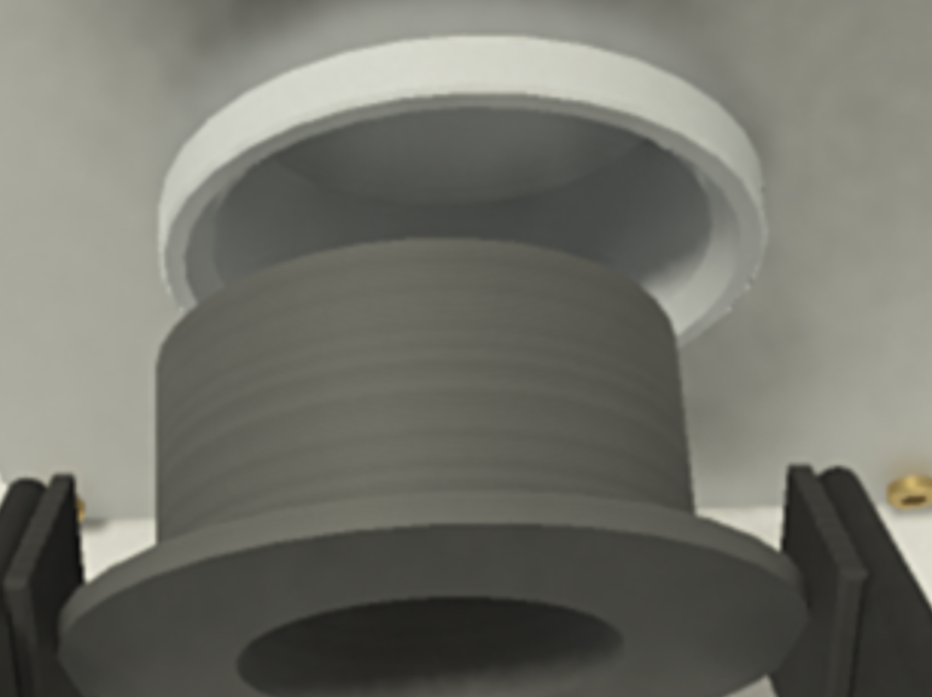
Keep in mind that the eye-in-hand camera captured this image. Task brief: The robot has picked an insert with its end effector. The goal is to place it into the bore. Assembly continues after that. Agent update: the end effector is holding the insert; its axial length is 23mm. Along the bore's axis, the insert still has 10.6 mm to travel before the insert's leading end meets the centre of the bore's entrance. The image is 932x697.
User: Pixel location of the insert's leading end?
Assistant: [414, 374]

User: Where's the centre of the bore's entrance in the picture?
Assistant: [459, 272]

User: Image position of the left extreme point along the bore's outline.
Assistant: [212, 281]

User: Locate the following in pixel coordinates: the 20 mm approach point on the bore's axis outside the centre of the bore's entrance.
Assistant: [466, 501]

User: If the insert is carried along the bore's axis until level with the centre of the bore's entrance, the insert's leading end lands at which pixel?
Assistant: [412, 255]

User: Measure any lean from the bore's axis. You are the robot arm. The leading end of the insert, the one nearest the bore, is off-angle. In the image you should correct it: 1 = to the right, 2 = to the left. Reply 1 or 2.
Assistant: 1

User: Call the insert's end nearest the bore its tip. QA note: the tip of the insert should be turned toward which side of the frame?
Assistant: Right

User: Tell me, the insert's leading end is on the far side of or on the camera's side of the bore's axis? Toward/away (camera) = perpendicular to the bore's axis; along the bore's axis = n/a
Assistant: Camera's side

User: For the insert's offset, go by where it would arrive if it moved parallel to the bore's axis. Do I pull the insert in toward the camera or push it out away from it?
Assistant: Push it out away from the camera, 3.0 mm.

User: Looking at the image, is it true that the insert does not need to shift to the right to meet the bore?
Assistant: No
